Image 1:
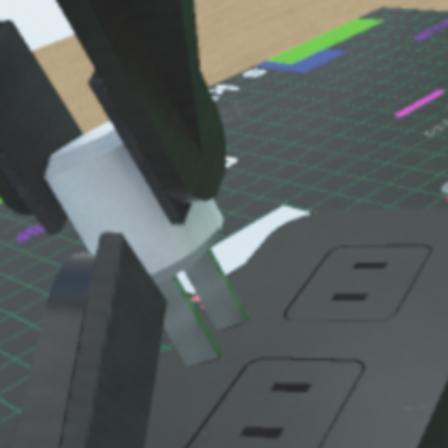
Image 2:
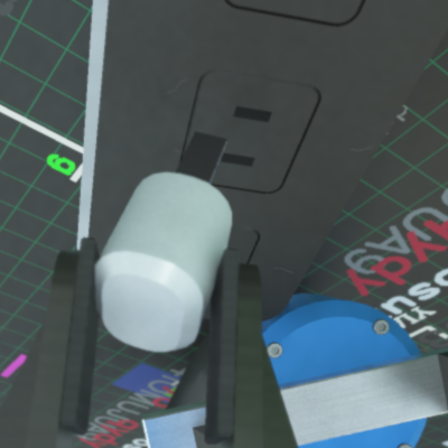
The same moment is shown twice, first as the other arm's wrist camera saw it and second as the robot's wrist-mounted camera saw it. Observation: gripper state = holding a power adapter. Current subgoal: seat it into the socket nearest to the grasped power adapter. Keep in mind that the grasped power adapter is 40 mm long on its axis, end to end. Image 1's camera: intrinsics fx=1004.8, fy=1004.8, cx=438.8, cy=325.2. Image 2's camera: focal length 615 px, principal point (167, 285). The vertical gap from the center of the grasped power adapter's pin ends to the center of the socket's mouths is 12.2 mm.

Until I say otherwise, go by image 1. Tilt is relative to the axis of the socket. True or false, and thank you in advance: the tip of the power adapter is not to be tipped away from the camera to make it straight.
False
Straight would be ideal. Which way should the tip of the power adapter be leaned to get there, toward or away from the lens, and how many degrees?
Away from the lens, 12°
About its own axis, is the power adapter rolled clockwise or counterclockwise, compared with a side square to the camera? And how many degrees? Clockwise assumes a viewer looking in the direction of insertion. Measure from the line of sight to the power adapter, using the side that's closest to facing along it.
Clockwise, 35°
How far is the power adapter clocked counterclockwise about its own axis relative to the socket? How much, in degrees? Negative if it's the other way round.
6
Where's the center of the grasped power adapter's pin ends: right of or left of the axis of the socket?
Left
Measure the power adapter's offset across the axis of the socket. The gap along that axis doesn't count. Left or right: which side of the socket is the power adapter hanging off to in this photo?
left
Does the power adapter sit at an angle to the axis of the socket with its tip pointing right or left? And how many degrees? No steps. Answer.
Right, 10°
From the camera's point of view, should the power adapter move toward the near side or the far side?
Toward the near side.
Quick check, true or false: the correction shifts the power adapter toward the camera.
True
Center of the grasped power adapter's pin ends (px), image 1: (220, 343)
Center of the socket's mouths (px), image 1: (276, 409)
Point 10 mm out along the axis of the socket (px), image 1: (261, 362)
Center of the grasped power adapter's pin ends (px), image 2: (207, 163)
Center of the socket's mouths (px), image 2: (244, 137)
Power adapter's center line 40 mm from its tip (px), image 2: (142, 313)
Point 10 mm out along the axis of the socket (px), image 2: (245, 170)
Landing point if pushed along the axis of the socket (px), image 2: (207, 123)
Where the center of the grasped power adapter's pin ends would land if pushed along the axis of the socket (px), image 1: (239, 399)
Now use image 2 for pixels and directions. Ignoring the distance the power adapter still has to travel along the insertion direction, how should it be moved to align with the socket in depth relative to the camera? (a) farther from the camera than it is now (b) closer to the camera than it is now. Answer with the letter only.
a
